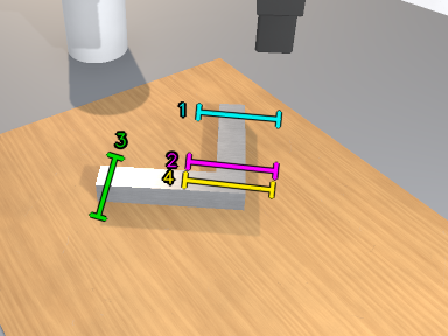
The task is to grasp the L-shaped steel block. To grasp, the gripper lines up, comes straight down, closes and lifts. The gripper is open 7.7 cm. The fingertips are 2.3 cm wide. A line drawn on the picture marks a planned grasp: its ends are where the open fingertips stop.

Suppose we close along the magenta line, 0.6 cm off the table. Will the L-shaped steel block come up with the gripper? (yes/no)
yes
